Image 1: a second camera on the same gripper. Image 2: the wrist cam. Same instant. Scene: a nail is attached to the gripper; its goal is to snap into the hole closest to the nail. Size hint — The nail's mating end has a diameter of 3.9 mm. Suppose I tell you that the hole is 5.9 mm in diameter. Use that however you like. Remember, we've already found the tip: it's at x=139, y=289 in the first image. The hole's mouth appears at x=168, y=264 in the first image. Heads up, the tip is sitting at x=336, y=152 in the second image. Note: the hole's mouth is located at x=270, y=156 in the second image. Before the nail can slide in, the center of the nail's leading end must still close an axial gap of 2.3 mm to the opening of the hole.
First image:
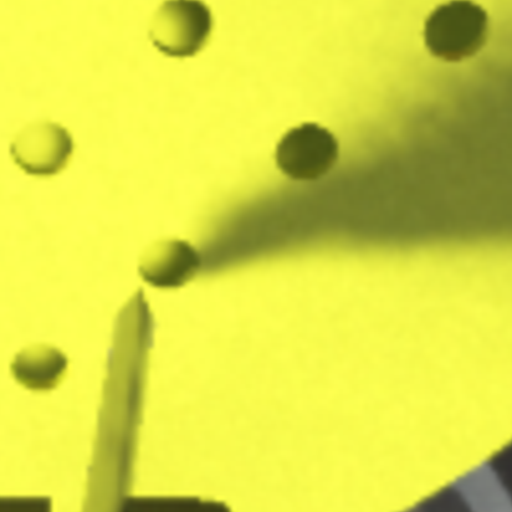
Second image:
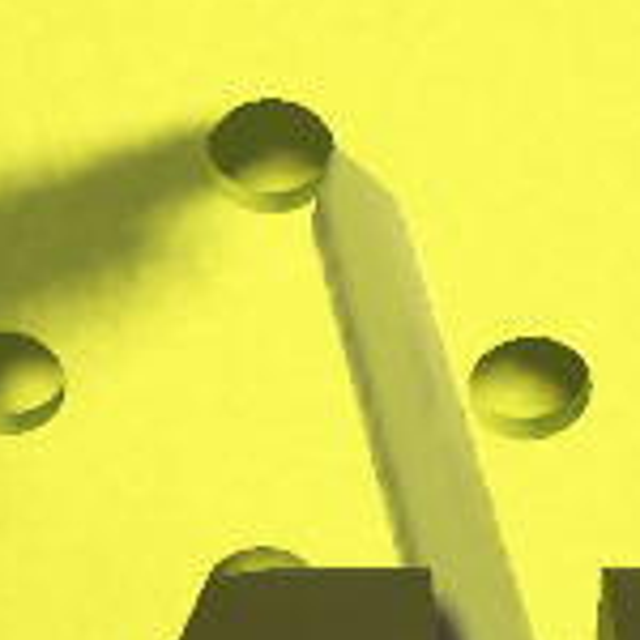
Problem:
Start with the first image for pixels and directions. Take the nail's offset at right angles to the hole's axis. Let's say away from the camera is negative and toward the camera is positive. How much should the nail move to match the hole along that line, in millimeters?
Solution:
+1 mm
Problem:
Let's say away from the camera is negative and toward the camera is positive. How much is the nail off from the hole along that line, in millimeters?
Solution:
-1 mm
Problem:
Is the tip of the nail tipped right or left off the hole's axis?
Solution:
Right
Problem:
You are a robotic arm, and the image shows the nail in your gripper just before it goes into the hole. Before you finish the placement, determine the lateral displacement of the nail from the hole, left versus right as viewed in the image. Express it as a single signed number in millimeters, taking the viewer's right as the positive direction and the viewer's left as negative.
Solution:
-3 mm
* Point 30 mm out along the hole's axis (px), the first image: x=189, y=451
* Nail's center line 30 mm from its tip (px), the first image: x=110, y=481
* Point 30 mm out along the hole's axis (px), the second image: x=274, y=563
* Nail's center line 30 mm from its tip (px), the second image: x=454, y=564
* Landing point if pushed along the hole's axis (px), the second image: x=335, y=126
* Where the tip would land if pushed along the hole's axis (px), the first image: x=138, y=277
